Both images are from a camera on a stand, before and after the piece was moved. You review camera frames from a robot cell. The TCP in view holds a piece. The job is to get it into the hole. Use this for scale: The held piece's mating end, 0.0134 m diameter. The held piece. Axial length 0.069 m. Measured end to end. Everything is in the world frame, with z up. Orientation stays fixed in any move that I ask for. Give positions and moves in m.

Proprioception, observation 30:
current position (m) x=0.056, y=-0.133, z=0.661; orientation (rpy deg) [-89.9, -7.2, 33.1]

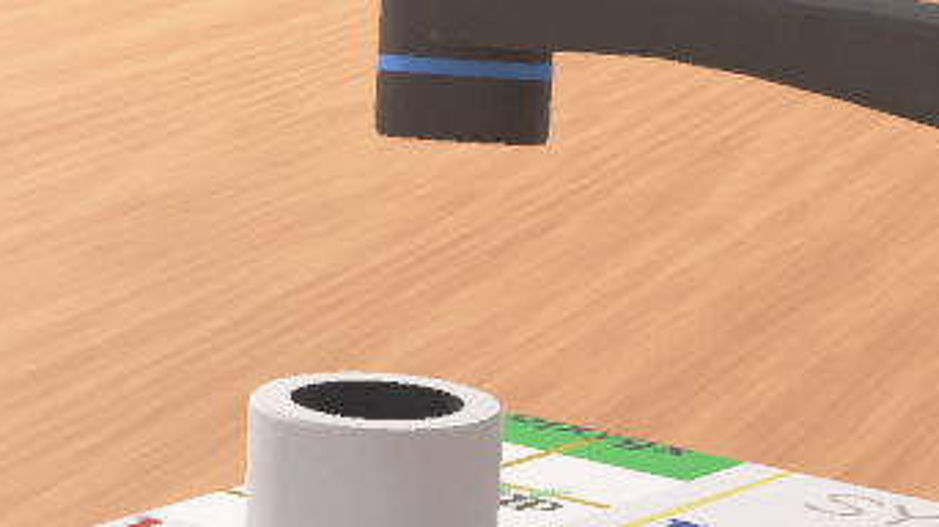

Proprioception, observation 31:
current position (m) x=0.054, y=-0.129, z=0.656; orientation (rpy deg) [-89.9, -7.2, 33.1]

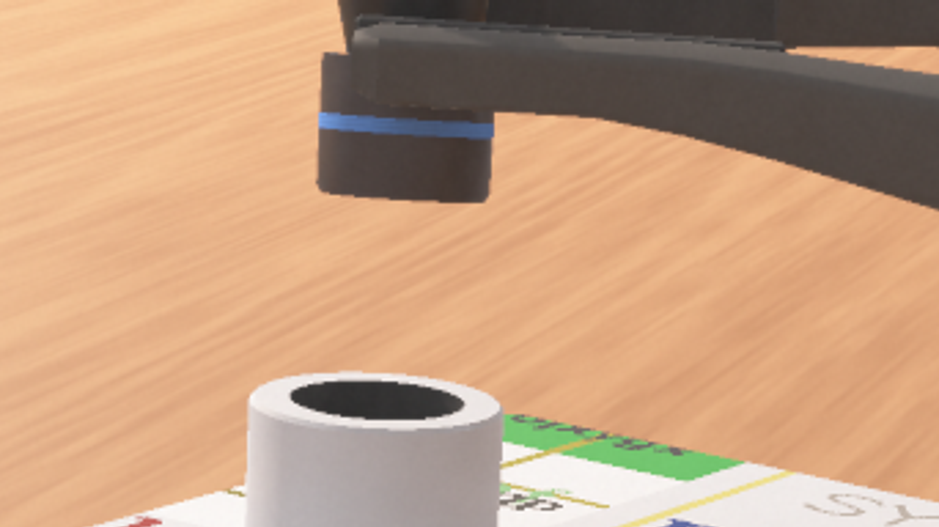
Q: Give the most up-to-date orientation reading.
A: [-89.9, -7.2, 33.1]
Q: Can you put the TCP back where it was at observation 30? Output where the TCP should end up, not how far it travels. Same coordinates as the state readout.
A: x=0.056, y=-0.133, z=0.661
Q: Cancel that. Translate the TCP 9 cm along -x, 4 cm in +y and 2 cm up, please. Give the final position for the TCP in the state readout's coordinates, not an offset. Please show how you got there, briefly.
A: Now at x=0.054, y=-0.129, z=0.656
Move by x=-0.090, y=0.040, z=0.020
x: 0.054 - 0.090 = -0.036
y: -0.129 + 0.040 = -0.089
z: 0.656 + 0.020 = 0.676
Final answer: x=-0.036, y=-0.089, z=0.676
